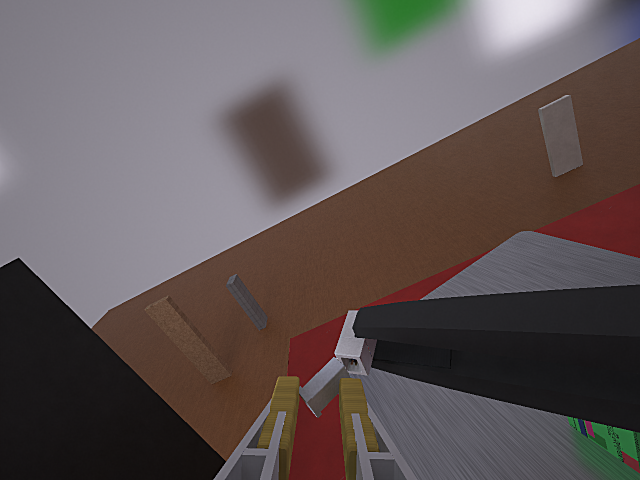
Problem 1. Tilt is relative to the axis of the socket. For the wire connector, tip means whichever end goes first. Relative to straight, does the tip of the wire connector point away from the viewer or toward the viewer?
toward
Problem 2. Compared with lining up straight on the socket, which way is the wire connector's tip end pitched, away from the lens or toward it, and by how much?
Toward the lens, 15°
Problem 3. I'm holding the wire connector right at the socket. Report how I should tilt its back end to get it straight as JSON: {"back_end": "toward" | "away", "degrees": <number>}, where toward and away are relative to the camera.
{"back_end": "toward", "degrees": 15}
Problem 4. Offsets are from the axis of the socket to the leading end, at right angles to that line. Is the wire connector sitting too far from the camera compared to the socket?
No
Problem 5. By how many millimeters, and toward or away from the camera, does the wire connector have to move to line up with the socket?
13.1 mm away from the camera.
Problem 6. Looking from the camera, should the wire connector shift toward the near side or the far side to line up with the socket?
Far side
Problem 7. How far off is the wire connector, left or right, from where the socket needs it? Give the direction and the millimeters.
2.8 mm left
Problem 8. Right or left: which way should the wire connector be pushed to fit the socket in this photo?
It should be pushed to the right.
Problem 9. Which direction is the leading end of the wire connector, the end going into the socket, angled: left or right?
right
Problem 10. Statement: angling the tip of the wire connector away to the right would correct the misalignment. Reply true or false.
false
